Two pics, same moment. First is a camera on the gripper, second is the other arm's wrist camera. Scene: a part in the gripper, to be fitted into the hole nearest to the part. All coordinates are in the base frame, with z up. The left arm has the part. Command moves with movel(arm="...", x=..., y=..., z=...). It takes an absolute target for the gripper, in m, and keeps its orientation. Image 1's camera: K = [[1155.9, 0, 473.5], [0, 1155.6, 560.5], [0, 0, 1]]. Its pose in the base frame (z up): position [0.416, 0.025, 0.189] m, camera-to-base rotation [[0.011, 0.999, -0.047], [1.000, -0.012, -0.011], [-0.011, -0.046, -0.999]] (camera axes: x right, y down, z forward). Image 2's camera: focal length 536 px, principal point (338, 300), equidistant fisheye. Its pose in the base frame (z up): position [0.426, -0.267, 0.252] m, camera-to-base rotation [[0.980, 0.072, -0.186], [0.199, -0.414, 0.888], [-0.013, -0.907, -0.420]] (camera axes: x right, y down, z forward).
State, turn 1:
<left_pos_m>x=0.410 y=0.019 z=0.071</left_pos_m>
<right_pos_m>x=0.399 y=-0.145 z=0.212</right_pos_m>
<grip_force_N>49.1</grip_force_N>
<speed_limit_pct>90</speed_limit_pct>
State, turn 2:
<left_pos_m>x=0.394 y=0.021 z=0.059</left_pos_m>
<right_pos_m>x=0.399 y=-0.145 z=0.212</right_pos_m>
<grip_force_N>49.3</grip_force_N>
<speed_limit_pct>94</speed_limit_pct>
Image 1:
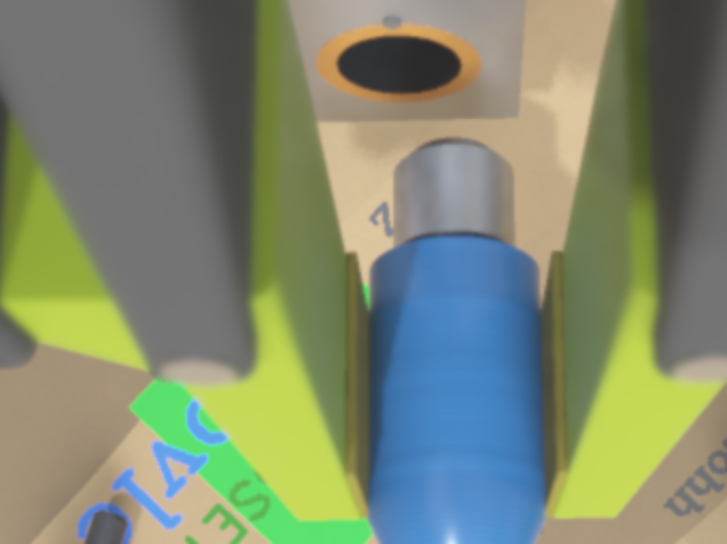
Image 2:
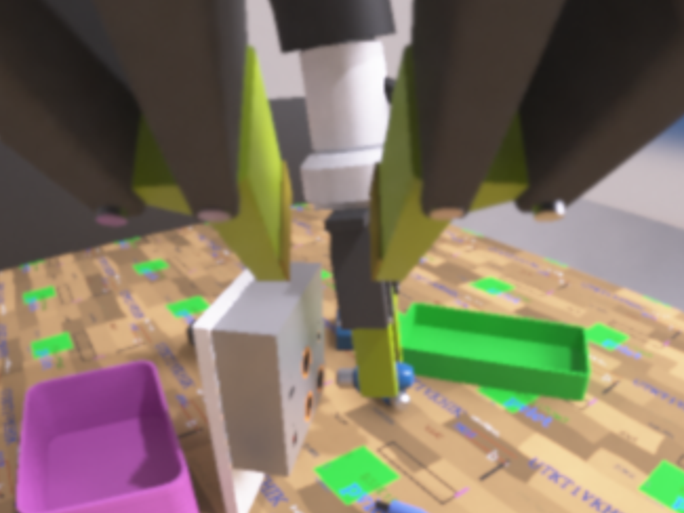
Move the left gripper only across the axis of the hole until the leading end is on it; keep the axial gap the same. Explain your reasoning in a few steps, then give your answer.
Now at x=0.394 y=0.021 z=0.059
Move by x=0.000 y=-0.006 z=0.003
x: 0.394 + 0.000 = 0.394
y: 0.021 - 0.006 = 0.015
z: 0.059 + 0.003 = 0.062
Final answer: movel(arm="left", x=0.394, y=0.015, z=0.062)

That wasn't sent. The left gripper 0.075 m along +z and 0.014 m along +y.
movel(arm="left", x=0.394, y=0.035, z=0.134)
